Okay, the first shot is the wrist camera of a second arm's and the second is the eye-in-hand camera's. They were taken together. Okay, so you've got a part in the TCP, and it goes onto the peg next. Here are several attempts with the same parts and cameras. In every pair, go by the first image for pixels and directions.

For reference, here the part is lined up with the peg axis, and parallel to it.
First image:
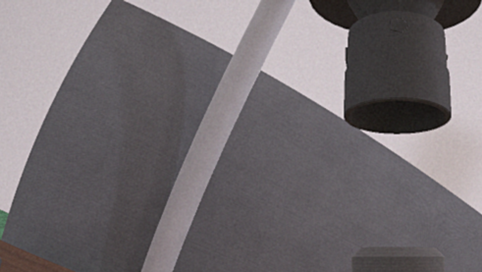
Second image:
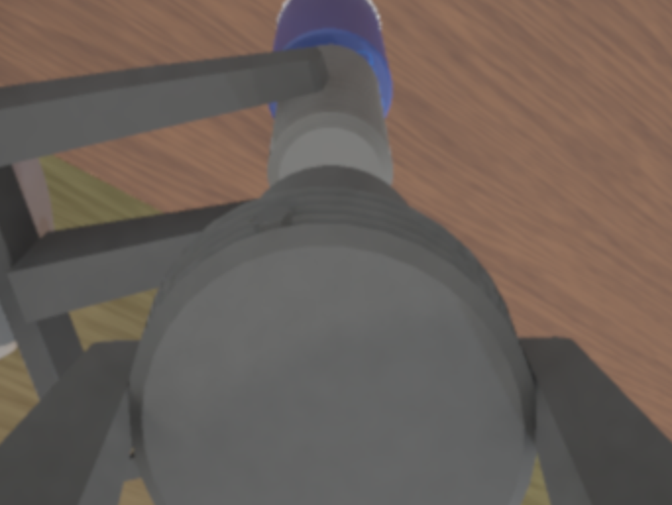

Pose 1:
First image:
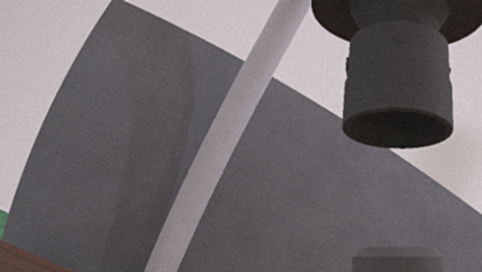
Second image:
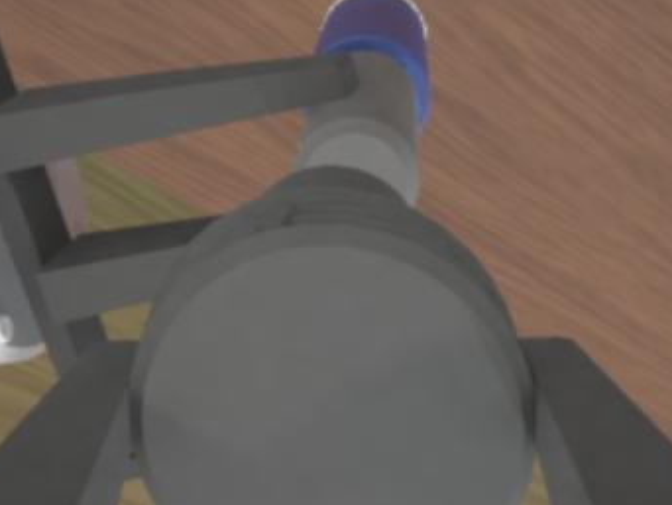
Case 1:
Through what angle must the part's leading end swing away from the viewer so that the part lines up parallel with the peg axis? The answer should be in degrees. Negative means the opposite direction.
4

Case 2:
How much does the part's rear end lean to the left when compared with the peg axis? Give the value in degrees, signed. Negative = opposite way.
-1

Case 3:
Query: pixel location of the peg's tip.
[398, 247]
